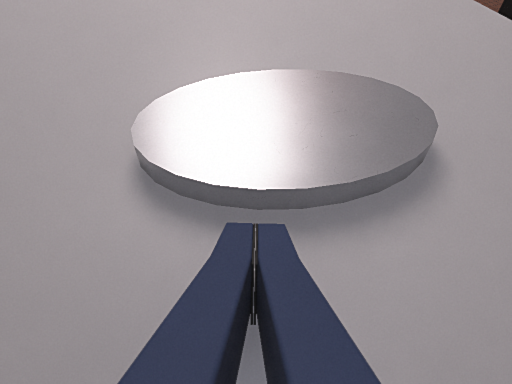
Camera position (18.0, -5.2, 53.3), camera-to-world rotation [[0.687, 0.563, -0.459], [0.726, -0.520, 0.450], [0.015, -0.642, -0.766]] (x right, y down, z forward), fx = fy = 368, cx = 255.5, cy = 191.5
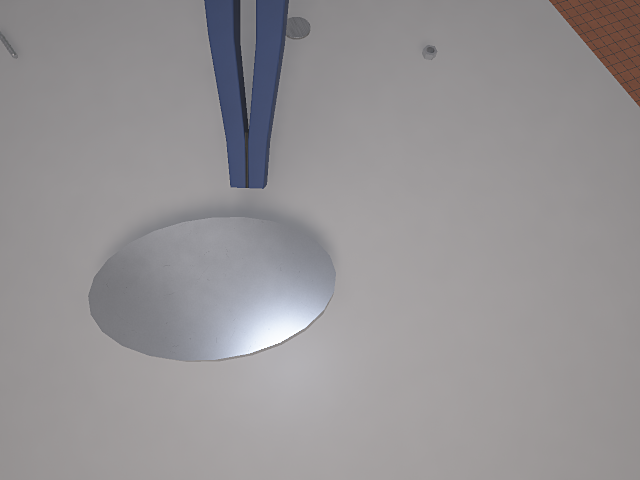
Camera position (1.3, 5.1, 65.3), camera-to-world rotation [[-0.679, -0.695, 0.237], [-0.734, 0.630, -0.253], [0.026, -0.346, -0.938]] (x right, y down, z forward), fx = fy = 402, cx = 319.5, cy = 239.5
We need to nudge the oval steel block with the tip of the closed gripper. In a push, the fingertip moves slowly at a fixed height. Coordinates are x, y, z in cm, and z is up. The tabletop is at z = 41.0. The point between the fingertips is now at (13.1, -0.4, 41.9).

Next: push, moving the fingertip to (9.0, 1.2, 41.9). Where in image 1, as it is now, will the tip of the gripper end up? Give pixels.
(216, 164)

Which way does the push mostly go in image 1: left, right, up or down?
up

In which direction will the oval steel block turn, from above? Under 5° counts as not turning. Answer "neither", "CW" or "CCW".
CW

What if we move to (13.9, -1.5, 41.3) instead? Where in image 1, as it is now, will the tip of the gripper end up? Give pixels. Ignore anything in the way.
(246, 291)

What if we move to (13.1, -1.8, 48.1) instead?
(210, 132)
